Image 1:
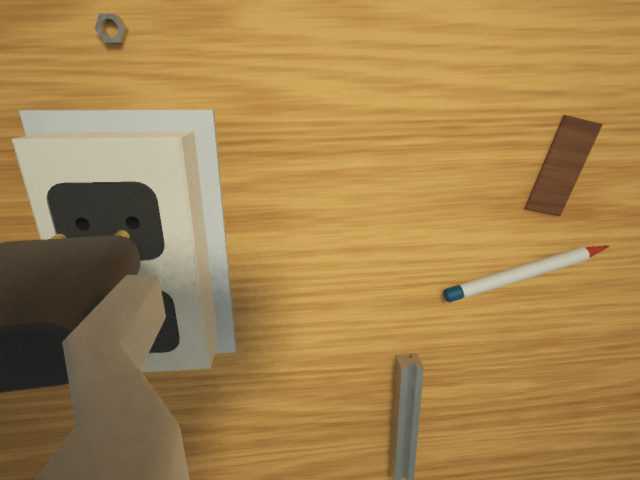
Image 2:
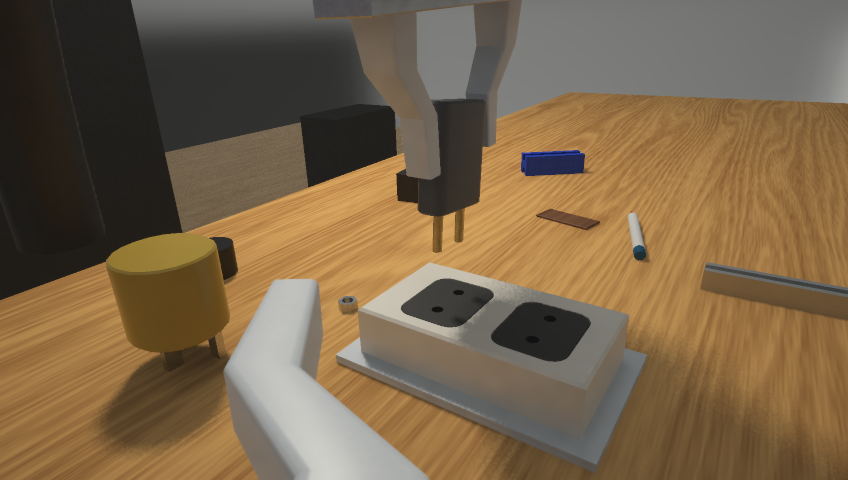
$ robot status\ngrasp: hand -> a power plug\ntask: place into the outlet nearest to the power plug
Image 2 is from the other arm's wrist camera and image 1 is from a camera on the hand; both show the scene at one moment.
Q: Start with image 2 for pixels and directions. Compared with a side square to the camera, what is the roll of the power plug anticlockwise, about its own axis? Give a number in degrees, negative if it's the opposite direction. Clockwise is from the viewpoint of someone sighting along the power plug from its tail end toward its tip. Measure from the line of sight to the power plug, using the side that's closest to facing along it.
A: -31
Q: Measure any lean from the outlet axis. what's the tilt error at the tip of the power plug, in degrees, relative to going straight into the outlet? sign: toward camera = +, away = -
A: +5°
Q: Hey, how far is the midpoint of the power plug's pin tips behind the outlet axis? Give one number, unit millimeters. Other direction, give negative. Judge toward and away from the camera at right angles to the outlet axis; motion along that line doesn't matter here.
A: +6.6
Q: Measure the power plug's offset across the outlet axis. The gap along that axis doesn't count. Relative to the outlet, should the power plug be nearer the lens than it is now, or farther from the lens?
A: Nearer
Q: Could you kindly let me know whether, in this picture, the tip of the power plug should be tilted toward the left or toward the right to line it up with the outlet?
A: The tip should be tilted toward the right.
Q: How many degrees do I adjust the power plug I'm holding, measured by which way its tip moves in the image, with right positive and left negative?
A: 3°
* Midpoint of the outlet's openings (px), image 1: [107, 223]
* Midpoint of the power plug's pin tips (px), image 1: [92, 237]
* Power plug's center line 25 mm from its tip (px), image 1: [60, 269]
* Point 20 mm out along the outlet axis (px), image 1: [83, 242]
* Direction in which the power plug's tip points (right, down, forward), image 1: [-0.18, -0.37, 0.91]
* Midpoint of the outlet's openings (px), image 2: [448, 300]
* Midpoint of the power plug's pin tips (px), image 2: [448, 246]
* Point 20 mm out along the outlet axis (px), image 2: [447, 262]
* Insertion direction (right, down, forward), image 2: [0.03, 0.92, 0.38]
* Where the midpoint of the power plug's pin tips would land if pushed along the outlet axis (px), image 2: [448, 293]
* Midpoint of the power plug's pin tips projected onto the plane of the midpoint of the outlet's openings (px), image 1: [121, 215]
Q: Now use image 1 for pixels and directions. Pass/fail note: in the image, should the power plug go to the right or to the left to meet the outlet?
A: To the left
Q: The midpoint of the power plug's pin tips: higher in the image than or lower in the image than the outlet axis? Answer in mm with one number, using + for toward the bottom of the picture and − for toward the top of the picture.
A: -3.4
